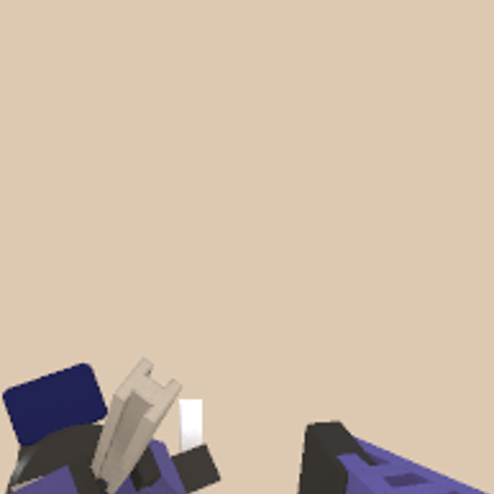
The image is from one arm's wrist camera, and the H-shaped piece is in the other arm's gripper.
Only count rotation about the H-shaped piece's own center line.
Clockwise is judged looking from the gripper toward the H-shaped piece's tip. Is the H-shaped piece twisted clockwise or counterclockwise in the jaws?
clockwise

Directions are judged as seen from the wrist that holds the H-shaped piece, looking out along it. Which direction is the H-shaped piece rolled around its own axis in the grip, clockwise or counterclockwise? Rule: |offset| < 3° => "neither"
clockwise
